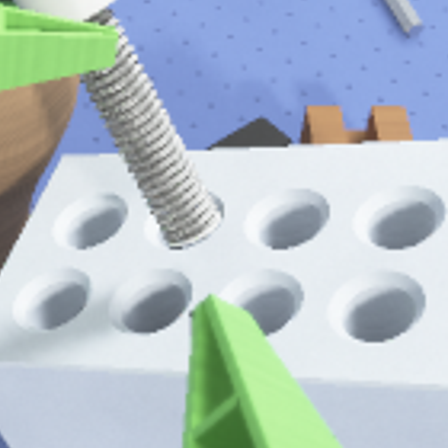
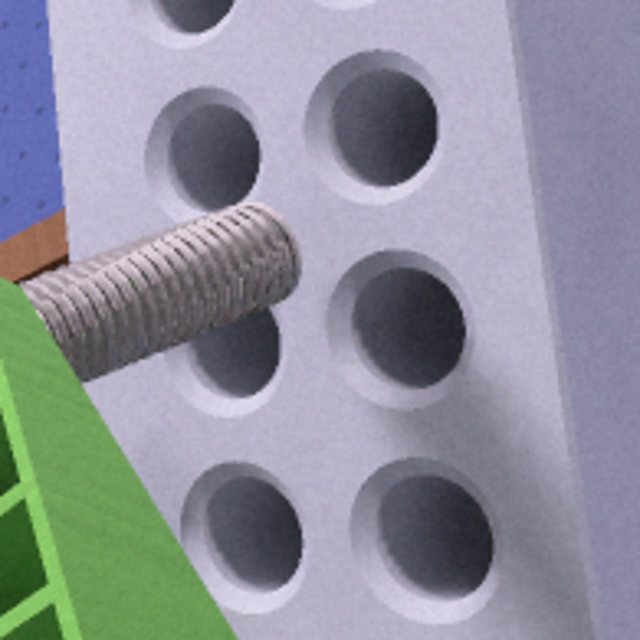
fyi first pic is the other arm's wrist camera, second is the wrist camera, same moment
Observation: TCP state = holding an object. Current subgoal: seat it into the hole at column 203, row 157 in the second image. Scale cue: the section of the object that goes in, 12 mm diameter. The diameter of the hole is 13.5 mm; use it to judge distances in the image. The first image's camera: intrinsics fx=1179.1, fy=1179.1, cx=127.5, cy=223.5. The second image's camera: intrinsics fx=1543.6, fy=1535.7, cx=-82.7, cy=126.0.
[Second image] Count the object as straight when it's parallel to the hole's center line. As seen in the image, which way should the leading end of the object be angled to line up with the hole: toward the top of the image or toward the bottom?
bottom

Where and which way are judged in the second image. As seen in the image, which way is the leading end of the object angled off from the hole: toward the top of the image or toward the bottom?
top

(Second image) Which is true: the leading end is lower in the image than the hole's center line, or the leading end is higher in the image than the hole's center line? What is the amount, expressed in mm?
10.4 mm lower

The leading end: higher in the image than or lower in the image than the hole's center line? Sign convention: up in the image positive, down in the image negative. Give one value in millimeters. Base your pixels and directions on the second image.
-10.4

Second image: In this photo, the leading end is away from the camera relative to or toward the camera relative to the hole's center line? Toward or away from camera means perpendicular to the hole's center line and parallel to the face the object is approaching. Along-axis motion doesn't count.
Toward

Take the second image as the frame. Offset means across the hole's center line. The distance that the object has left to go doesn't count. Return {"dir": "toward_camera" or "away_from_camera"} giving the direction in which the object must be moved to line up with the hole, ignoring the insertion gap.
{"dir": "away_from_camera"}

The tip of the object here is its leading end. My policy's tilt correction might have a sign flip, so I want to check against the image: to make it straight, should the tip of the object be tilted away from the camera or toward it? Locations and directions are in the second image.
The tip should be tilted away from the camera.

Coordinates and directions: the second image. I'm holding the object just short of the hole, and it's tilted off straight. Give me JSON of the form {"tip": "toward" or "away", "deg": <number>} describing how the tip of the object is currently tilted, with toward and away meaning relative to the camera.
{"tip": "toward", "deg": 12}

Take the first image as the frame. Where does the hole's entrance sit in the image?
[286, 218]

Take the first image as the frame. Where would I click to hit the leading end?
[194, 230]

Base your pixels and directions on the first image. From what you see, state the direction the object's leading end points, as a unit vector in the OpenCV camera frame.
[0.46, 0.83, 0.31]

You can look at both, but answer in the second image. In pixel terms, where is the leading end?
[263, 251]

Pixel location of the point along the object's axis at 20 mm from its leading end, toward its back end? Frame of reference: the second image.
[130, 302]

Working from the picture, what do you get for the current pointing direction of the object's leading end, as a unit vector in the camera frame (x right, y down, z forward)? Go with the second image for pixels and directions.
[0.81, -0.22, 0.54]

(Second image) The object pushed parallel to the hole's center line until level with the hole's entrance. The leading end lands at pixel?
[307, 252]

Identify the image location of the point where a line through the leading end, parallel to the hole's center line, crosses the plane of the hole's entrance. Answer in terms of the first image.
[209, 264]
